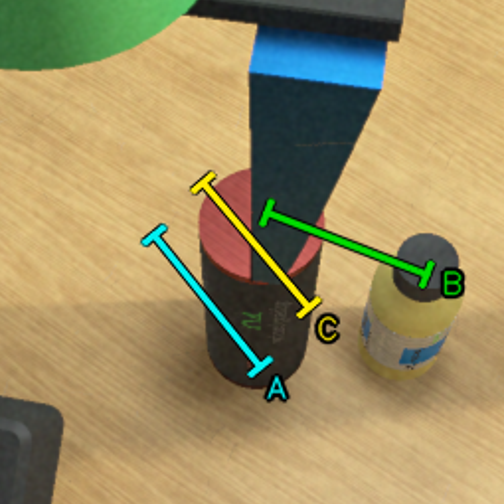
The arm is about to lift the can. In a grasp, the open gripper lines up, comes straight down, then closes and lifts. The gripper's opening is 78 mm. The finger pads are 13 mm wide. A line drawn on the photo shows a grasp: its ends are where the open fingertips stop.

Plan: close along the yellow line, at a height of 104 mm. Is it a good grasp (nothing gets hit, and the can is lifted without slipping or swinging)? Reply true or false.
true
